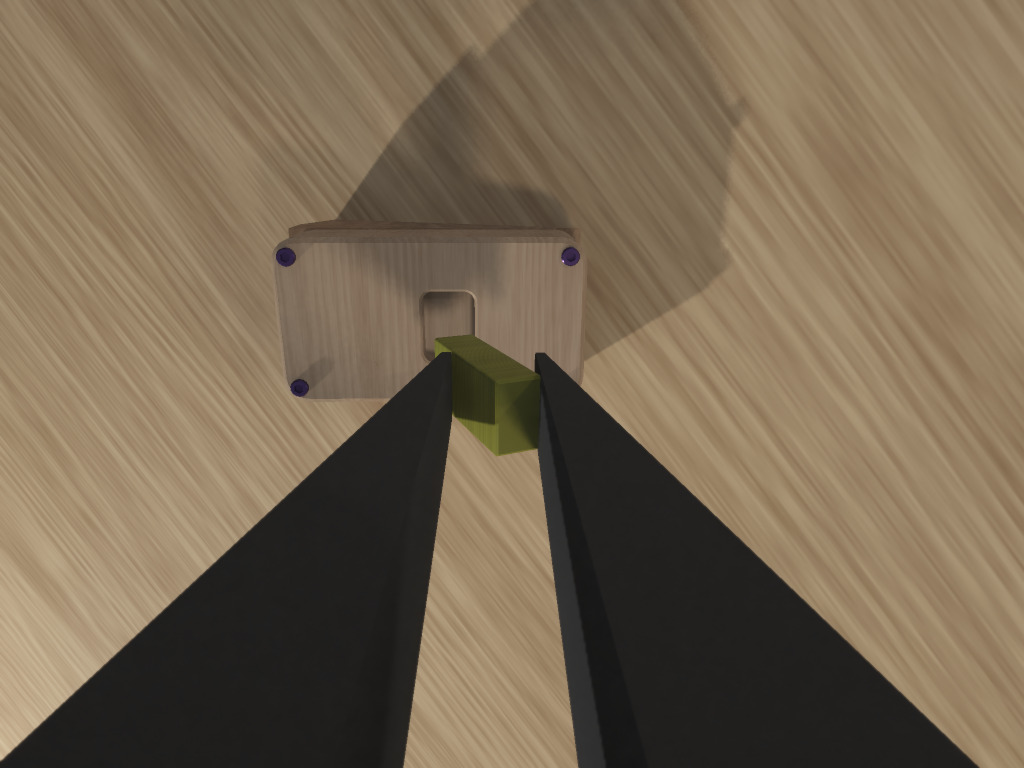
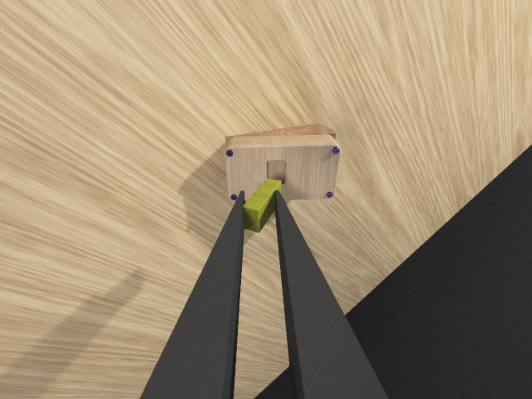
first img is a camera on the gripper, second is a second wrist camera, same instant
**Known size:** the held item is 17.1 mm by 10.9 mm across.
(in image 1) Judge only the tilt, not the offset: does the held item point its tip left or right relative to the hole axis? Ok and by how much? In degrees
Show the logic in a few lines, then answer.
Tip at (454, 367)
30 mm back along its center line: (500, 402)
If it were straight, that would be at (446, 406)
The difference has a component of 54.1 px right
At about 4.48 px/mm, that's 54.1 / 4.48 = 12.1 mm
Its back end leans asin(12.1 / 30) = 24° that way, so its tip points left
Answer: 24° left
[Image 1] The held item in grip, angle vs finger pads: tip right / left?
Left
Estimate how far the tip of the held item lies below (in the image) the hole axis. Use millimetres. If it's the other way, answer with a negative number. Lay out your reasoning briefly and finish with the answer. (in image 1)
Tip at (454, 367), hole at (448, 328)
Gap along the axis ≈ 32.3 mm
Pushed straight in, it lands at (459, 336)
Its miss has a component of 8.4 px toward the bottom of the picture
Scale that way ≈ 3.15 px/mm
Offset = 8.4 / 3.15 = 2.7 mm
Answer: +2.7
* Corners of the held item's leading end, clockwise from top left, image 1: (436, 339), (470, 336), (471, 393), (437, 397)
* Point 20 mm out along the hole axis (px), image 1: (444, 345)
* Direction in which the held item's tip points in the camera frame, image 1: [-0.43, -0.29, 0.86]
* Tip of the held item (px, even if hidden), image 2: (274, 189)
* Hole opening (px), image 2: (276, 173)
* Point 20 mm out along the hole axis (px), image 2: (277, 184)
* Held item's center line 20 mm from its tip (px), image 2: (263, 203)
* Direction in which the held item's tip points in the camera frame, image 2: [0.39, -0.49, 0.78]
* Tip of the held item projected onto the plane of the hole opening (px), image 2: (271, 170)
